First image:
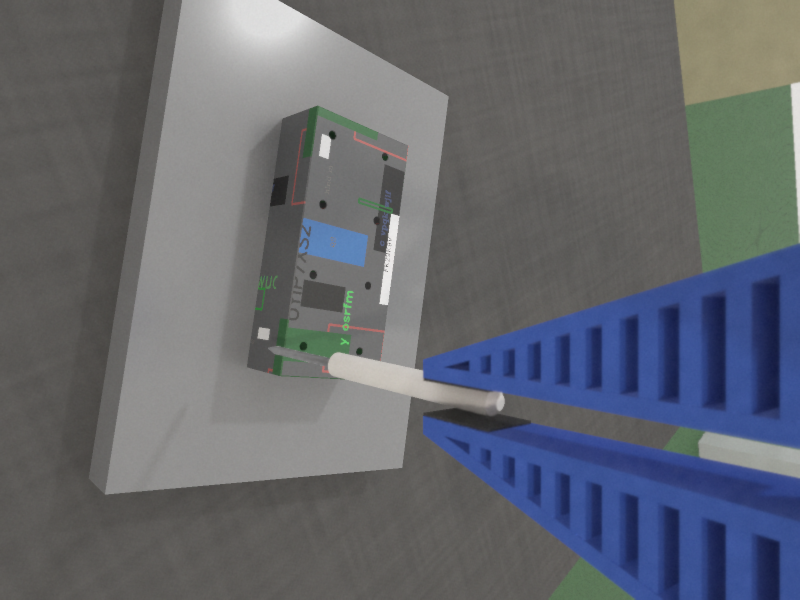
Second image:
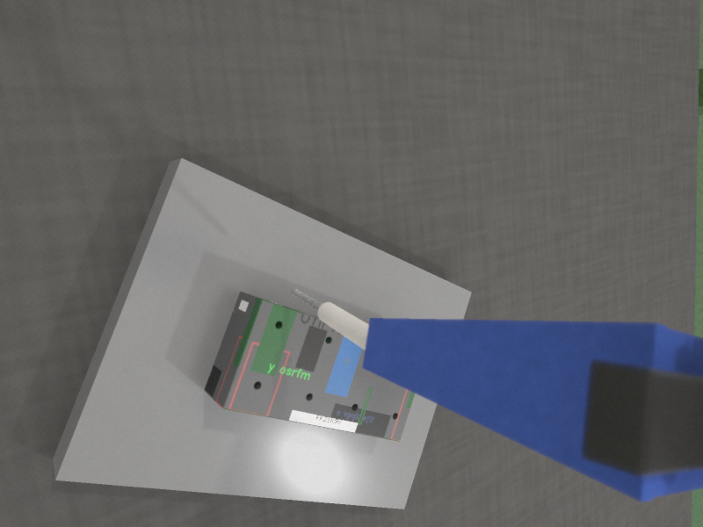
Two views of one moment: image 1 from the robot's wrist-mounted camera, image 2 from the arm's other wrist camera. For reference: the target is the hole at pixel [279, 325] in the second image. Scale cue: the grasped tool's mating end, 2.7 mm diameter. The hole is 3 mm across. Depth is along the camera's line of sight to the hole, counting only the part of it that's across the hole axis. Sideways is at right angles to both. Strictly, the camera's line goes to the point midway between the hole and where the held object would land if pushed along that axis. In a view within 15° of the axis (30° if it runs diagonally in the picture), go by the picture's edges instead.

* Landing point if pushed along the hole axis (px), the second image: (288, 288)
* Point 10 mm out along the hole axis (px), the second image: (290, 330)
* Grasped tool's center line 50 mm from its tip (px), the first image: (380, 374)
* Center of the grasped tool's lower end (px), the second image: (290, 289)
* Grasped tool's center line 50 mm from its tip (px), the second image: (350, 327)
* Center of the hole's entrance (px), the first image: (303, 346)
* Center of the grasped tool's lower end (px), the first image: (268, 348)
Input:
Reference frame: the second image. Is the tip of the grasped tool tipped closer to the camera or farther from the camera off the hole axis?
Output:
Farther
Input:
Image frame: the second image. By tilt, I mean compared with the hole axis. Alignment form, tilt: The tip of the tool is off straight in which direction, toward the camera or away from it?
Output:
The tip is off straight by 1.6° away from the camera.
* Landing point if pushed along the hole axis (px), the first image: (264, 347)
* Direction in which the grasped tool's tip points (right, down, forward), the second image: [-0.48, -0.19, 0.85]
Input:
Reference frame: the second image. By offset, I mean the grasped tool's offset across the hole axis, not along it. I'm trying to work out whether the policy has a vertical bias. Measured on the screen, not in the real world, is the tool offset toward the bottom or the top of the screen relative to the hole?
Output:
Top
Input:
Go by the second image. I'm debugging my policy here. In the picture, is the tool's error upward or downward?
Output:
Upward
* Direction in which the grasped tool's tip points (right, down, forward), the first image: [-0.76, -0.09, 0.65]
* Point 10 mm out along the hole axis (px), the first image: (320, 349)
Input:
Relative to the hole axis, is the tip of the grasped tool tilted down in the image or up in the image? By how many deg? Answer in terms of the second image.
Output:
Up, 7.1 deg
